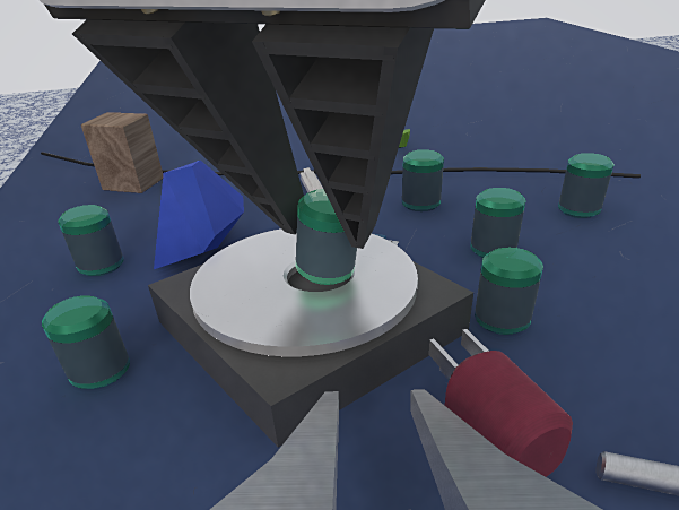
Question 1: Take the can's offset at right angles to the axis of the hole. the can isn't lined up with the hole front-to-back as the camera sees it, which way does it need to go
back, away from the camera
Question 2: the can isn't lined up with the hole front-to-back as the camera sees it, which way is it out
forward, toward the camera
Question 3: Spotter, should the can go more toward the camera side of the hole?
No
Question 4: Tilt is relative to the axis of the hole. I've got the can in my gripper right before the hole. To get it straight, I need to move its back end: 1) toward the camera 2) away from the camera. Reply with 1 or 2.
2
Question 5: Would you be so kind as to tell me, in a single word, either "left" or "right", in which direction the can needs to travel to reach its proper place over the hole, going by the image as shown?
left
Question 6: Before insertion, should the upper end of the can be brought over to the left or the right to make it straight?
left
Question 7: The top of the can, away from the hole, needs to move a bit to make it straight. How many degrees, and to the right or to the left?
7° to the left
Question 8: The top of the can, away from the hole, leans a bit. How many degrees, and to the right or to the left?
7° to the right
